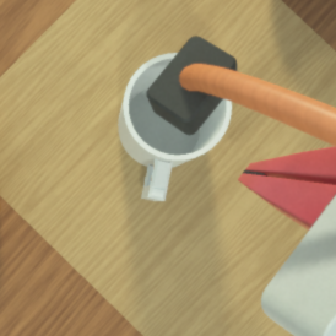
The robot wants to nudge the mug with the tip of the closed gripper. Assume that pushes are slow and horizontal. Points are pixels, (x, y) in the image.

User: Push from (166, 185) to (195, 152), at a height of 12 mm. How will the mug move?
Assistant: It slides, and turns counterclockwise by about 5° (seen from above).
